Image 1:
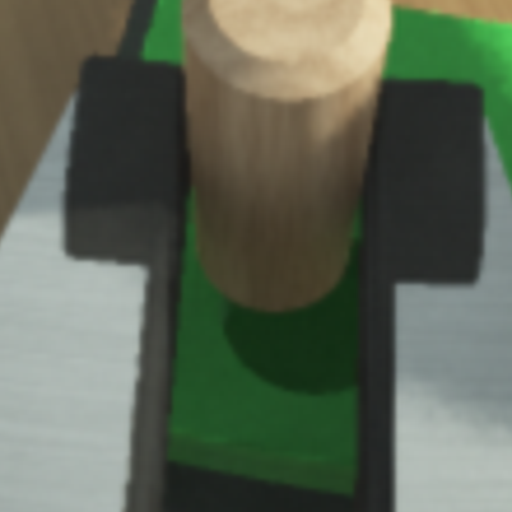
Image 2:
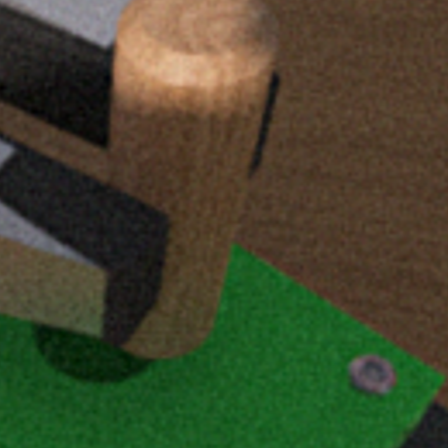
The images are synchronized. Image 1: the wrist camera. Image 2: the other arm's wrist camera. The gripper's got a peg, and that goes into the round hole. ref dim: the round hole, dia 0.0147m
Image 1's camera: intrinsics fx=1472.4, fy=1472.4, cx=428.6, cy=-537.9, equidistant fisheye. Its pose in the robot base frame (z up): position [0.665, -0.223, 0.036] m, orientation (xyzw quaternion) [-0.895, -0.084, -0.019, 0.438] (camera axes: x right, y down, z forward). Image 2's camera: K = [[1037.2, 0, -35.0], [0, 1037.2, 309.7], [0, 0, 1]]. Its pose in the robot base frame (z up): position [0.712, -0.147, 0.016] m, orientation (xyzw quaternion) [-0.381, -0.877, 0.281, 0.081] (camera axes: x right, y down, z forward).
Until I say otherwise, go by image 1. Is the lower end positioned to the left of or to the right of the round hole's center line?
Left
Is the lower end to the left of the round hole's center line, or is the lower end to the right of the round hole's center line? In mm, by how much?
Left, 4 mm
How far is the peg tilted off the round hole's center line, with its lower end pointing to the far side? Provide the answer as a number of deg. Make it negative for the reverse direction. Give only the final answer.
0
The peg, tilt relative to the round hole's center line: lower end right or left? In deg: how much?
0°
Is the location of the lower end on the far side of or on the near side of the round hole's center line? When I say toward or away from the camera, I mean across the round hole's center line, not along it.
Far side
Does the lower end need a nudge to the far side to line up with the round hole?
No
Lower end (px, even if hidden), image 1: (272, 248)
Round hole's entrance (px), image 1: (313, 309)
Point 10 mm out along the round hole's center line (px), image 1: (319, 268)
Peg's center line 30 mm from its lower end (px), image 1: (282, 83)
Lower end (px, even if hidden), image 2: (155, 318)
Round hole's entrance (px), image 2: (99, 324)
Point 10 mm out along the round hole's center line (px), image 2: (102, 271)
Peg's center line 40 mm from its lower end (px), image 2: (197, 27)
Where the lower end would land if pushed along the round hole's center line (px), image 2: (154, 323)
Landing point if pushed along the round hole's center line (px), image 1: (272, 252)
